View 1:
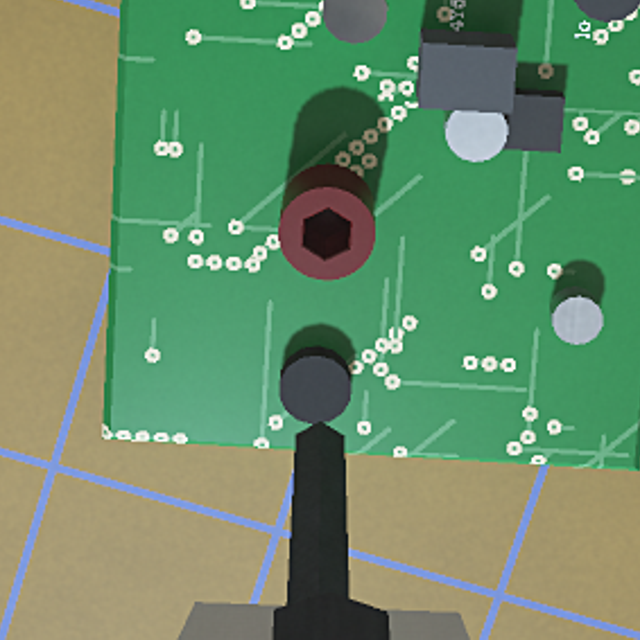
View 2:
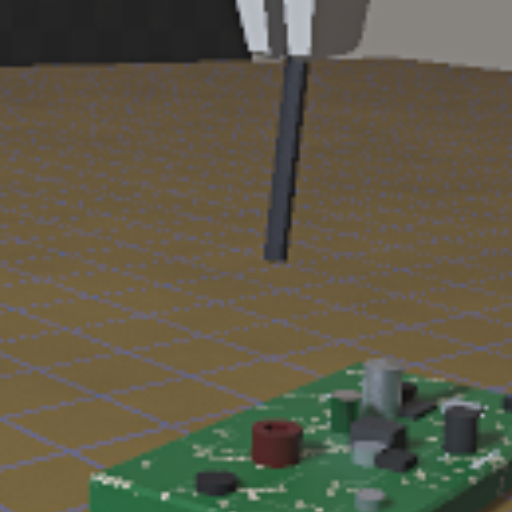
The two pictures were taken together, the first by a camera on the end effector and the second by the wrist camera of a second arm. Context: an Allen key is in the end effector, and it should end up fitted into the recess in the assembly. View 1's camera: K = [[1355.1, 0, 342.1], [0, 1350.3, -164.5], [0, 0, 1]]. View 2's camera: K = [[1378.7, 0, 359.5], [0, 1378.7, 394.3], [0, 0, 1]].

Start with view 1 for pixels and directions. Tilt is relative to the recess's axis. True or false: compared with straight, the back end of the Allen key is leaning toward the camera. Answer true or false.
true

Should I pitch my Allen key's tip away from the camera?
No.

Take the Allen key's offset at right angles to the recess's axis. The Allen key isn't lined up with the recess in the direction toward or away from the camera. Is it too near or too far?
Too far
